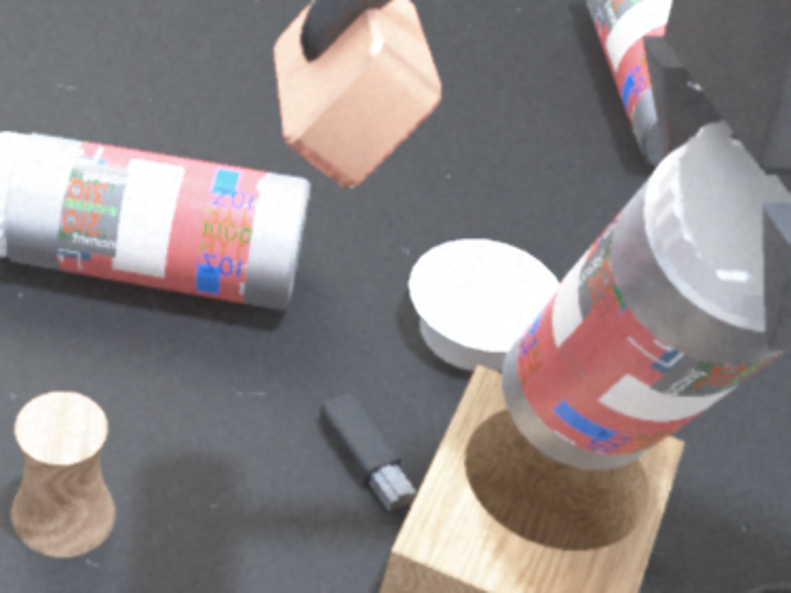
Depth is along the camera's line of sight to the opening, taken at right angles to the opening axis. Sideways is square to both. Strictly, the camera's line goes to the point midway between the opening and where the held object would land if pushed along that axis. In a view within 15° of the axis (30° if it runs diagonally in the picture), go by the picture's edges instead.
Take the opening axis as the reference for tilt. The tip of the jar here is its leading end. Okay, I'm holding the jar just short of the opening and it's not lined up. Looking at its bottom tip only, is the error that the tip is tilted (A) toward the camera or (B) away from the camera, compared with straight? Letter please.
B
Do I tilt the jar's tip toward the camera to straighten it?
Yes.
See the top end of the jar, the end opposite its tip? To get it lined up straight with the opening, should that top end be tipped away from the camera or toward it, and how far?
Away from the camera, 17 degrees.
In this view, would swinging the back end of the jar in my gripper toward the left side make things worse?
No
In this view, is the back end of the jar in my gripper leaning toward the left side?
No
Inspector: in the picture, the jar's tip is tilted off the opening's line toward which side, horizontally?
Left
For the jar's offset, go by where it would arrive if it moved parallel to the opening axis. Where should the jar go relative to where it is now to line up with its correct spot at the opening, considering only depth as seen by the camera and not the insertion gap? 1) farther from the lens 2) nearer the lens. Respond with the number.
2
